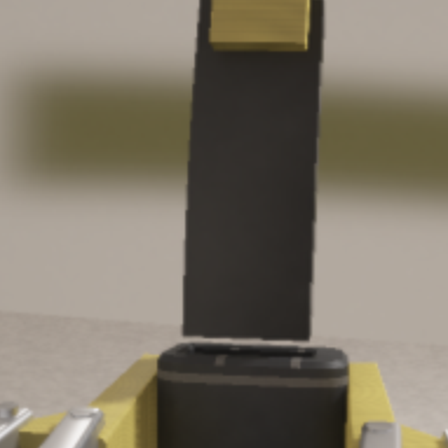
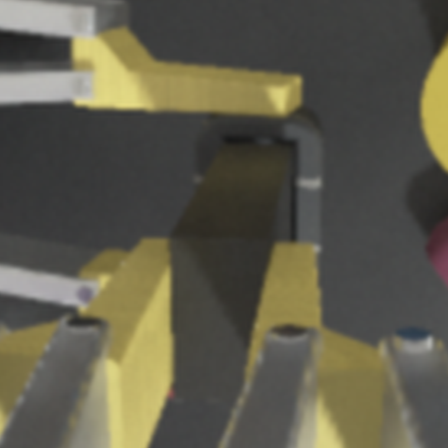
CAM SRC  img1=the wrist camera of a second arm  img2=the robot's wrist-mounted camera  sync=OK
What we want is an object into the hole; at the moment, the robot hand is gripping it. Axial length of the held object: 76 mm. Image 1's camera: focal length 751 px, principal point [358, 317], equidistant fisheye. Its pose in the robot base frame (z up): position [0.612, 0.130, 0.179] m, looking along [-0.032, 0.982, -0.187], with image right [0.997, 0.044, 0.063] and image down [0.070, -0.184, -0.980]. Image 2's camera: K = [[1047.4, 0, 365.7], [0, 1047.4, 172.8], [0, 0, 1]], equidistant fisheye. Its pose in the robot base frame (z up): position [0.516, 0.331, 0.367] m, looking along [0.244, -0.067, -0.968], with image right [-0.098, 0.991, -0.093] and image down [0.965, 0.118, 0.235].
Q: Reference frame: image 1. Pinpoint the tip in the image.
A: [249, 335]
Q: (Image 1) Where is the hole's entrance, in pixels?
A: [248, 350]
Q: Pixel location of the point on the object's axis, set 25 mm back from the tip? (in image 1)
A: [252, 224]
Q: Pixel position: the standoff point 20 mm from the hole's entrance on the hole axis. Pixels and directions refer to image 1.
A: [251, 261]
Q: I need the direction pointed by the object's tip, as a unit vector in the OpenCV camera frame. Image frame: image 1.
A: [-0.04, 1.00, 0.08]
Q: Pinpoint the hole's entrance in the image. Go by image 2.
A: [258, 200]
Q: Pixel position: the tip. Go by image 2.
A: [257, 203]
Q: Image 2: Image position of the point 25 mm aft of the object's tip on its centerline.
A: [247, 233]
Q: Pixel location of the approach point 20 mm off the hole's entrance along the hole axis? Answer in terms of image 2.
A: [251, 223]
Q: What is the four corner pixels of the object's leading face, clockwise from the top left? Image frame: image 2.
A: [224, 142], [292, 144], [290, 262], [223, 260]
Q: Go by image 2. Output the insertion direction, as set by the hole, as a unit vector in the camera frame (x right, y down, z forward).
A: [-0.02, -0.22, 0.98]
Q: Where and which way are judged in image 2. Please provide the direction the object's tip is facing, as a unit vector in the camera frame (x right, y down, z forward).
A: [-0.02, -0.22, 0.98]
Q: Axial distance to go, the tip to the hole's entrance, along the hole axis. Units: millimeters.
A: 3.3 mm
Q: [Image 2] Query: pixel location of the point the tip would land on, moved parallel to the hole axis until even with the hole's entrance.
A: [258, 200]
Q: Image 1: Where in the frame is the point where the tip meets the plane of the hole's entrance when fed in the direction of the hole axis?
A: [248, 350]
